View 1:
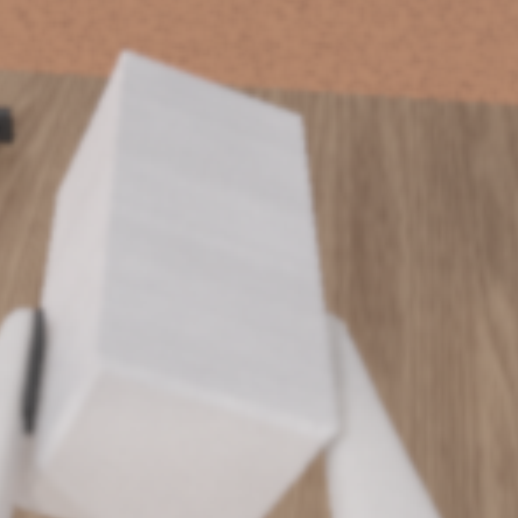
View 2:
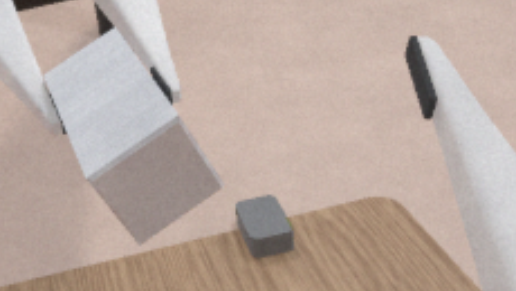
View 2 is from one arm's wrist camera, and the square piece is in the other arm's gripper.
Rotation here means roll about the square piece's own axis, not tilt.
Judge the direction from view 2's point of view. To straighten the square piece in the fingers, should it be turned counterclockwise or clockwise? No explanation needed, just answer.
clockwise
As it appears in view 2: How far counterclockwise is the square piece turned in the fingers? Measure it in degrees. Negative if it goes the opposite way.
23
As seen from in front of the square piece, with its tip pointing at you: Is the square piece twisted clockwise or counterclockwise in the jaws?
counterclockwise
